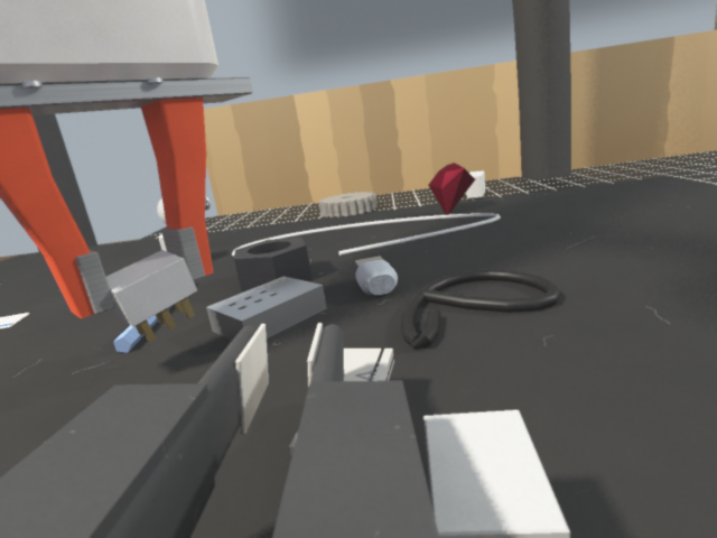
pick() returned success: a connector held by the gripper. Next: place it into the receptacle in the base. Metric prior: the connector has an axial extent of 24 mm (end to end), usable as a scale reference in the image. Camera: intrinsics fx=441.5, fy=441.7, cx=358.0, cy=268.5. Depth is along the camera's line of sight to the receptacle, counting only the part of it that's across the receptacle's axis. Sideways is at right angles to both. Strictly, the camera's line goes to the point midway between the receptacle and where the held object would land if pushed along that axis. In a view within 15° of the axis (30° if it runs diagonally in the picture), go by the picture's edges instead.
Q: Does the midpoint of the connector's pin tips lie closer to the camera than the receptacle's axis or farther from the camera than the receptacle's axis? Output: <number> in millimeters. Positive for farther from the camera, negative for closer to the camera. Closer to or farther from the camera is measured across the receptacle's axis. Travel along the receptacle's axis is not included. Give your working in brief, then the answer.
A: Leading end at [167, 324], receptacle at [252, 298]
Gap along the axis ≈ 4.0 mm
Pushed straight in, it lands at [170, 333]
Its miss has a component of 12.8 px closer to the camera
Scale that way ≈ 0.82 px/mm
Offset = 12.8 / 0.82 = 15.6 mm
=> -15.6

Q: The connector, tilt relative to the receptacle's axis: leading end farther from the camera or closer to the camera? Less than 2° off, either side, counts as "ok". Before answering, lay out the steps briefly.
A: If it were straight, the connector would be seen about 71° from end-on
It's seen about 63° from end-on
Its rear end leans 71 - 63 = 8° closer to the camera, so its leading end points farther from the camera
=> Farther

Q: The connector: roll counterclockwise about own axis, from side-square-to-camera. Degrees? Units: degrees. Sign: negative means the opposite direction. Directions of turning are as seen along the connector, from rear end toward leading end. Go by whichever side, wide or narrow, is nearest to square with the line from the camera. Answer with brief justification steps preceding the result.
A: Across its leading end, its midline runs from [144, 337] to [188, 311]
Square to the camera, that would run from [142, 335] to [191, 313]
So it's rolled about 14° counterclockwise
=> 14

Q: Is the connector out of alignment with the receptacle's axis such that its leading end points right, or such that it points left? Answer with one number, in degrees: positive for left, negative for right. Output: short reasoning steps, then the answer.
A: Leading end at [167, 324]
20 mm back along its center line: [145, 279]
If it were straight, that would be at [152, 274]
The difference has a component of 7.1 px left
At about 3.03 px/mm, that's 7.1 / 3.03 = 2.3 mm
Its rear end leans asin(2.3 / 20) = 7° that way, so its leading end points right
=> -7
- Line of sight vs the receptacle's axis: 71°
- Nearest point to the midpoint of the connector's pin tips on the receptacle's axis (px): [251, 290]
